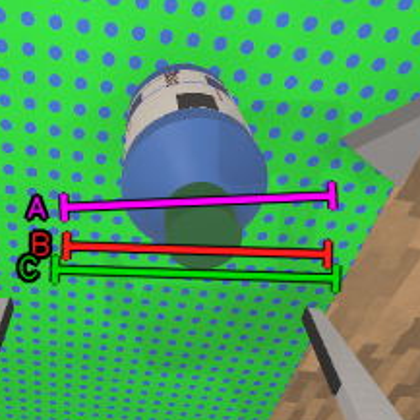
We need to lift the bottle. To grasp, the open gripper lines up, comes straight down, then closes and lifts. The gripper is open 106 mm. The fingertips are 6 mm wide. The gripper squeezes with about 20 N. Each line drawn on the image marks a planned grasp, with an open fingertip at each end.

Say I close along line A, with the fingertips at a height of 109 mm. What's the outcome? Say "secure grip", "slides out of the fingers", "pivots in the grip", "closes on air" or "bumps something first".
secure grip
